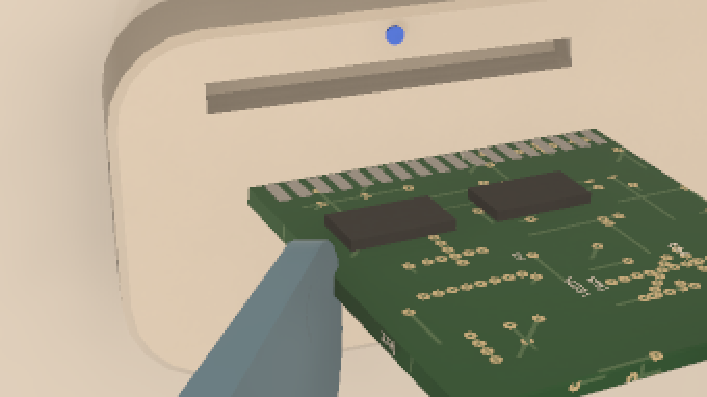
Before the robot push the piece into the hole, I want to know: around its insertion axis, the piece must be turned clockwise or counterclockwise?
Counterclockwise
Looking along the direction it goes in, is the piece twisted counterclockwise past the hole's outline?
No.
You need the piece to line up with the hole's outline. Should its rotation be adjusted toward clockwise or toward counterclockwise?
It should be adjusted toward counterclockwise.
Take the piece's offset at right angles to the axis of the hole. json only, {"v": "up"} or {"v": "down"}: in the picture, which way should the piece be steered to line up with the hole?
{"v": "up"}
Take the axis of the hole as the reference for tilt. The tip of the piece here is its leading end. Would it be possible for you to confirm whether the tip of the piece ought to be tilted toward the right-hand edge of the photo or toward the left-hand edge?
It ought to be tilted toward the right-hand edge.
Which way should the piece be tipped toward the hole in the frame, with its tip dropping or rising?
dropping
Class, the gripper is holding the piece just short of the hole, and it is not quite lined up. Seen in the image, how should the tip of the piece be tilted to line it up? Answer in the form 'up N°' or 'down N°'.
down 3°
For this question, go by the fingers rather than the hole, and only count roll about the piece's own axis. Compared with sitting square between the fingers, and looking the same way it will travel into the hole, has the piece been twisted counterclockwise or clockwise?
clockwise
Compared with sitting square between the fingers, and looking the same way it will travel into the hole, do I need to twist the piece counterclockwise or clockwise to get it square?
counterclockwise
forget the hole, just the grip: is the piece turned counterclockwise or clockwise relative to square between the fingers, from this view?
clockwise
